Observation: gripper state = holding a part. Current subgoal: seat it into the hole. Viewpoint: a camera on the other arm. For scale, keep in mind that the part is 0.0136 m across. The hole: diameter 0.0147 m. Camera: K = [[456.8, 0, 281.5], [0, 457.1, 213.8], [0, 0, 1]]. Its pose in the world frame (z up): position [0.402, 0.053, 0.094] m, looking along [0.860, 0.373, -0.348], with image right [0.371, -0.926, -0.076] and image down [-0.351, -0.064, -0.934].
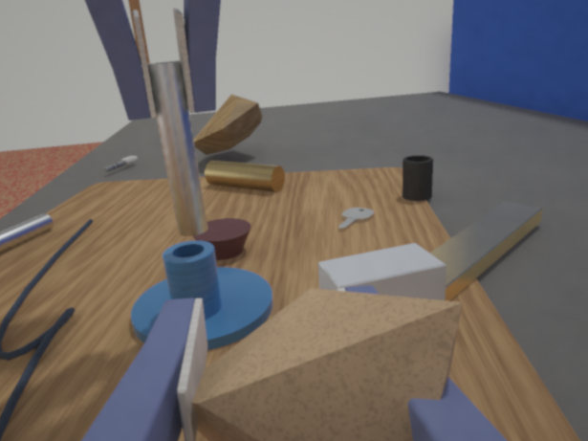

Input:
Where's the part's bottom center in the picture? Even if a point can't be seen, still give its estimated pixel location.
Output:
(193, 230)
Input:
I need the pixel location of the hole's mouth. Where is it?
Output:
(188, 250)
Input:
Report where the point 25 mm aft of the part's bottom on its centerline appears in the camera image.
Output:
(183, 178)
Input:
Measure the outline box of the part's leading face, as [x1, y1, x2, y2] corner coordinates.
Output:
[178, 224, 207, 236]
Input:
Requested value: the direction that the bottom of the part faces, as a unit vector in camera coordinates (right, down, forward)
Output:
[0.09, 0.93, 0.35]
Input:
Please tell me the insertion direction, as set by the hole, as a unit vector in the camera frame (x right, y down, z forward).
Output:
[0.08, 0.93, 0.35]
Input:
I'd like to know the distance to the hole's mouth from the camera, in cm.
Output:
21.7 cm
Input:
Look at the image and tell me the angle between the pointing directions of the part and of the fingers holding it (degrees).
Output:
10°
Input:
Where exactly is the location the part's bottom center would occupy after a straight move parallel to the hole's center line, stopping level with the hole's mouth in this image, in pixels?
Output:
(195, 249)
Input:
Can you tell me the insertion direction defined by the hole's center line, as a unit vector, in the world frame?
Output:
[0.00, 0.00, -1.00]
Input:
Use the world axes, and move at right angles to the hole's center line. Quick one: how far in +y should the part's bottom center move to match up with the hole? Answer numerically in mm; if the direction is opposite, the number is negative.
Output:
2.8
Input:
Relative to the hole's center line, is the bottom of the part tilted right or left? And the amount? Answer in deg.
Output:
Right, 1°
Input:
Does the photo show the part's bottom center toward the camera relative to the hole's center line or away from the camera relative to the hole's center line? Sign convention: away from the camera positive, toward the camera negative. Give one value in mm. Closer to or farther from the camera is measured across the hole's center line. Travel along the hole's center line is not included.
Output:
0.2
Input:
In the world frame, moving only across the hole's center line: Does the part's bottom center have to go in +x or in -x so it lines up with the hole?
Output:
-x
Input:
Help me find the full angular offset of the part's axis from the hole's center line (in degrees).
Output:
1°
